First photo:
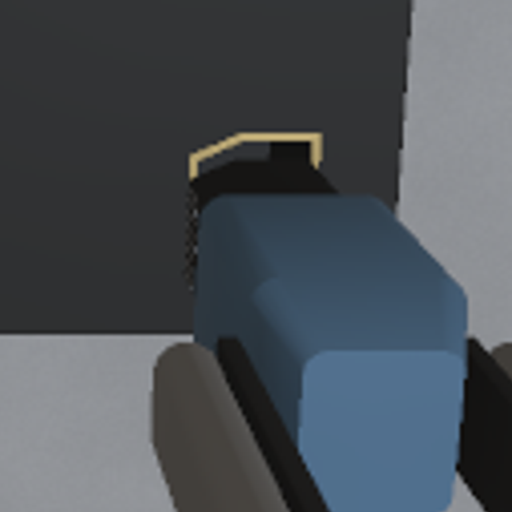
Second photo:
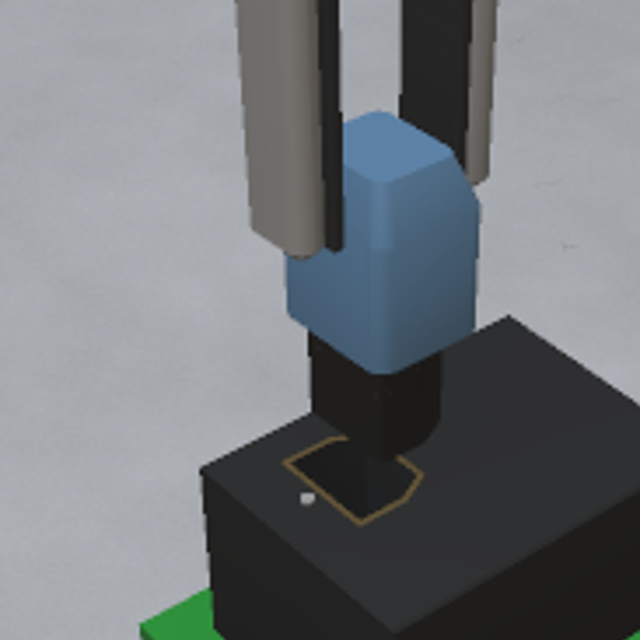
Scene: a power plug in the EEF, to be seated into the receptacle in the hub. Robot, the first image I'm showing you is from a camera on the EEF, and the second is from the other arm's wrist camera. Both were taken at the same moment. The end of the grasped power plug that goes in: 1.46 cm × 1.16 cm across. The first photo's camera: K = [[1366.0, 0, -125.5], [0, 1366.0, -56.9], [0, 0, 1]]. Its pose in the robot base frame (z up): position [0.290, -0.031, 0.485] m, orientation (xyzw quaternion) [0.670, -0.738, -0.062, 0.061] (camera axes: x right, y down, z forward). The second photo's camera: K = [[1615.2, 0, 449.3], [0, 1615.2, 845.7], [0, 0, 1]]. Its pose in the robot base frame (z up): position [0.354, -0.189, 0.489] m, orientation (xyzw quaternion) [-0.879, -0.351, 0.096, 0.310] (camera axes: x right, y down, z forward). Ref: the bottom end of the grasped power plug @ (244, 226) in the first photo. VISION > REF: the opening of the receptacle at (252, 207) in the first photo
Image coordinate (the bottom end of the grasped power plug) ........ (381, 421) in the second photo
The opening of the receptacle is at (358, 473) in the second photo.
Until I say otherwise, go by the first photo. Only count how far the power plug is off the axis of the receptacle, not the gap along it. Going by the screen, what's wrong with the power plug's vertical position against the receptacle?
It's high

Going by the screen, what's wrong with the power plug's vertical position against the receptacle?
It's high

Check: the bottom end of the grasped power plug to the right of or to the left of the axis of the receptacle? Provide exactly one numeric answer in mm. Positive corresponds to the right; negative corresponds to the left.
-2.9
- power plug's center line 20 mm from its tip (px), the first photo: (306, 323)
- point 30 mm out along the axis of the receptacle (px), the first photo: (352, 338)
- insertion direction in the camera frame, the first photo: [-0.01, -0.17, 0.99]
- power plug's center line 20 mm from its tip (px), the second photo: (380, 282)
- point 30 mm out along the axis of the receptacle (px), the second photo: (360, 272)
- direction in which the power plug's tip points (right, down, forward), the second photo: [-0.03, 0.64, 0.77]
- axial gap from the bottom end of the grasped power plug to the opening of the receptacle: 7.6 mm
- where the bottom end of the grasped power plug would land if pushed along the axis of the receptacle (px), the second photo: (380, 468)
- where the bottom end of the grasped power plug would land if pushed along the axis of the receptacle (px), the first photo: (224, 199)

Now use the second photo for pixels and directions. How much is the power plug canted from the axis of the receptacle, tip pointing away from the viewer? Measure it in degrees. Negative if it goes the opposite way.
-1.8

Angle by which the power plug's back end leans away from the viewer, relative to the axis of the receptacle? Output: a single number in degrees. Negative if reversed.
1.8

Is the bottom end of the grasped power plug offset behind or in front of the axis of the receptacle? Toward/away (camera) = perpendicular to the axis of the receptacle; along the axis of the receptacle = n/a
behind

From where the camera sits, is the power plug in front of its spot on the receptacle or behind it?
behind
